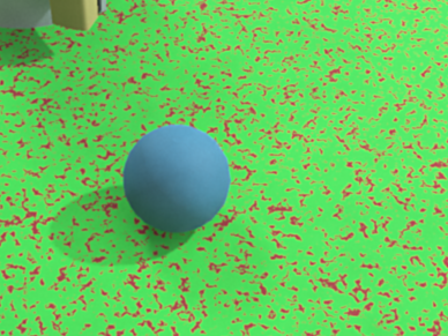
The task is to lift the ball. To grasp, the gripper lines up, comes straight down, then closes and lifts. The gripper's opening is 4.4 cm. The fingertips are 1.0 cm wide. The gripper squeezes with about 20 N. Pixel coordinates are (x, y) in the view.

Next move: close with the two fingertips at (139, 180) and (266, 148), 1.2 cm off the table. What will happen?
A finger hits the ball on the way in.
